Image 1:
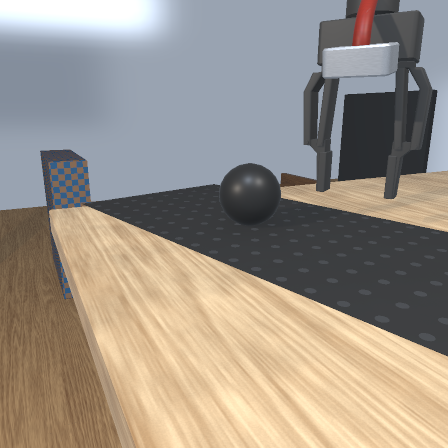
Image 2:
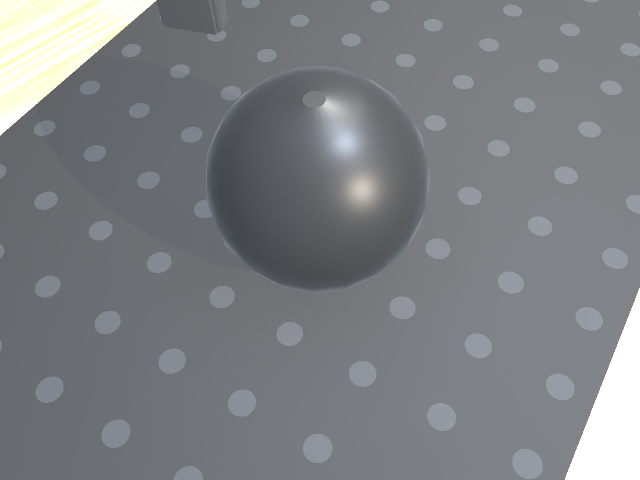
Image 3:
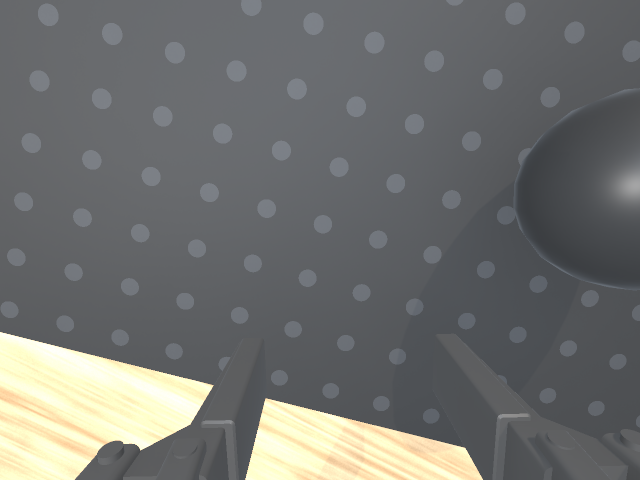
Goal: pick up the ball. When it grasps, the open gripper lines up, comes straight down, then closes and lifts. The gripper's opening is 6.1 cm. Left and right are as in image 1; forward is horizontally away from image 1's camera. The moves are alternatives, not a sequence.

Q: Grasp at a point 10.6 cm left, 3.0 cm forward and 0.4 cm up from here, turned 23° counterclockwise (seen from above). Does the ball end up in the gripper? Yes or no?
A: No

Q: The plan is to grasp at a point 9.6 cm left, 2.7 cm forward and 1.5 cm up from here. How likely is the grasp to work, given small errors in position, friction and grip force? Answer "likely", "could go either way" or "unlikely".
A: unlikely

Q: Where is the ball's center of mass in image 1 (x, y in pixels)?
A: (249, 194)

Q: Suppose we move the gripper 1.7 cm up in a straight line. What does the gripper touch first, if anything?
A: Nothing
